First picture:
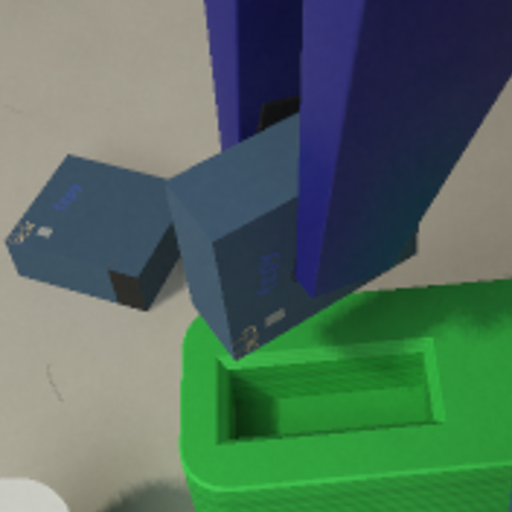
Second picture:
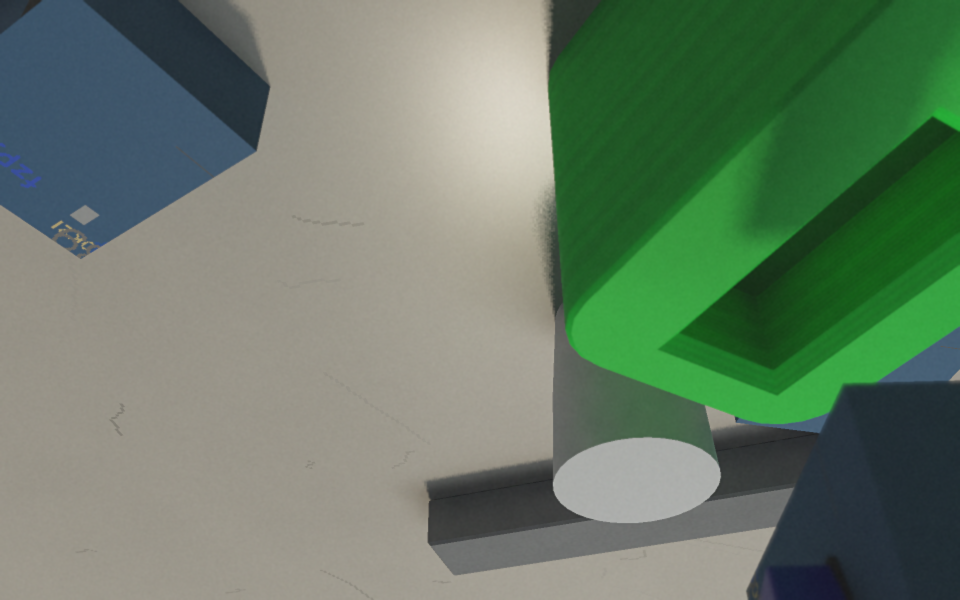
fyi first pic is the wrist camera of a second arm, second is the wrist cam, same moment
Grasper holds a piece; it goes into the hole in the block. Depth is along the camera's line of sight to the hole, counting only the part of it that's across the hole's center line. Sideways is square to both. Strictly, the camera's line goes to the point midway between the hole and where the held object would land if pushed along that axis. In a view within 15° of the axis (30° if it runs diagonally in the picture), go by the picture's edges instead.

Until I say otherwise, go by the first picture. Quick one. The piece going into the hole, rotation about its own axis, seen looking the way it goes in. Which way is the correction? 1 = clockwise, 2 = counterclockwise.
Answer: 1

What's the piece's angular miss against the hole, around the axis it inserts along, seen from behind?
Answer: 30 degrees counterclockwise

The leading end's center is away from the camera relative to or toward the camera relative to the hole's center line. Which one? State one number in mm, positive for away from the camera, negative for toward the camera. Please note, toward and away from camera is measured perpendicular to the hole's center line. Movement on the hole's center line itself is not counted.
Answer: 4.5

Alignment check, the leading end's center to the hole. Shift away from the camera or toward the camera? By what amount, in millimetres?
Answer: 4.5 mm toward

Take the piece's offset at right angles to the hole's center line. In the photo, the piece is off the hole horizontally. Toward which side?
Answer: The left side

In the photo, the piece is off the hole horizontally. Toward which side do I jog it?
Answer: The right side

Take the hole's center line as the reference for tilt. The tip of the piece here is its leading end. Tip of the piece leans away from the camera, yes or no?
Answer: Yes
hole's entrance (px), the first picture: (328, 388)
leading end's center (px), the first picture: (306, 278)
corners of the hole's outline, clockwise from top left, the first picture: (226, 364), (423, 346), (434, 414), (227, 433)
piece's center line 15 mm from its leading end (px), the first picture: (301, 219)
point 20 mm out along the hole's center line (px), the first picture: (322, 322)
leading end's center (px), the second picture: (865, 501)
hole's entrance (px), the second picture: (846, 273)
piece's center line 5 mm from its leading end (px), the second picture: (882, 556)
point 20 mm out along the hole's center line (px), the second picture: (899, 441)
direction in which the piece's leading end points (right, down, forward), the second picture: [-0.03, -0.76, 0.65]
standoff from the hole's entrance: 26.3 mm
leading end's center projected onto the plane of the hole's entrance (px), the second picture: (800, 270)
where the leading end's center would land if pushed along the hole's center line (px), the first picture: (315, 368)
